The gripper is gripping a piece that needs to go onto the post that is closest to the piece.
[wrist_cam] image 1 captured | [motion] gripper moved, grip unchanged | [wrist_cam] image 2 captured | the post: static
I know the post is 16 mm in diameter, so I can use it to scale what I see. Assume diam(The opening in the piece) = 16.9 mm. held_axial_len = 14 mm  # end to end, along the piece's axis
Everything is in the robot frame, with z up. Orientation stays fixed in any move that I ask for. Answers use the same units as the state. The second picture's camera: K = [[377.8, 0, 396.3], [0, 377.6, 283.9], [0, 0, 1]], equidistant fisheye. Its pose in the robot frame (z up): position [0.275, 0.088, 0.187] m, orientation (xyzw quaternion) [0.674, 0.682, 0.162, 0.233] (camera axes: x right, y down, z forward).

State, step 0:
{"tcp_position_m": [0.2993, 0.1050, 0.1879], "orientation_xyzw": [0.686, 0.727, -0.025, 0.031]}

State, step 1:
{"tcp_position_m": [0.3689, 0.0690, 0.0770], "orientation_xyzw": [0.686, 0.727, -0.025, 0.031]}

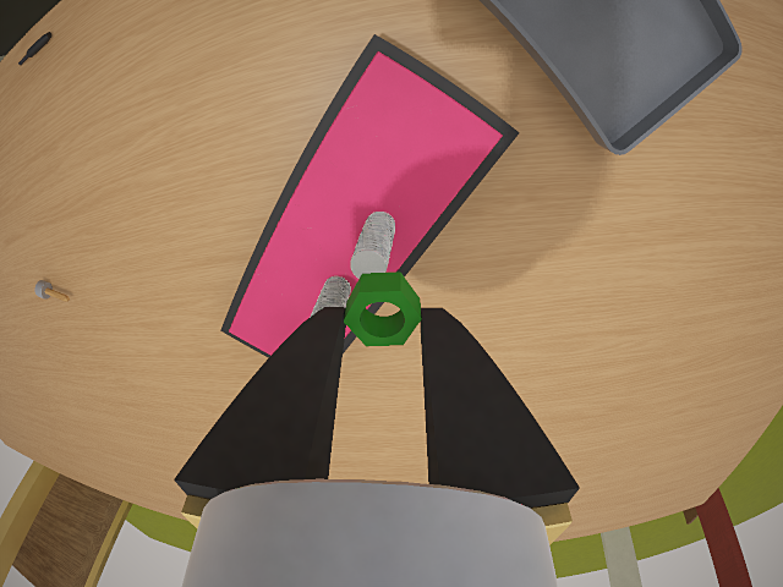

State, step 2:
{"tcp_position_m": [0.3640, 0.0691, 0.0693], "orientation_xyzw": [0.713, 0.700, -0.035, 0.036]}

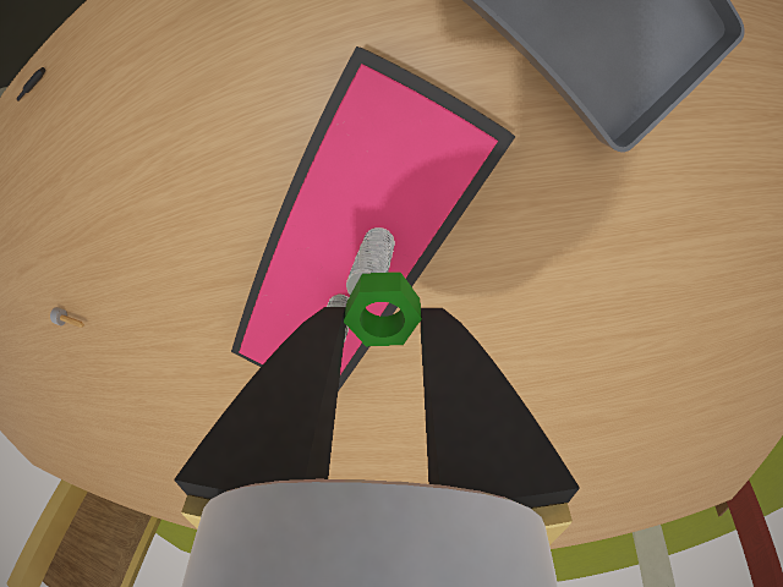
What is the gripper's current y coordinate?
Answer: 0.0691 m

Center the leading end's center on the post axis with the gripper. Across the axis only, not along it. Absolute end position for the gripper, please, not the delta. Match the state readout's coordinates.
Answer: [0.3603, 0.0612, 0.0693]
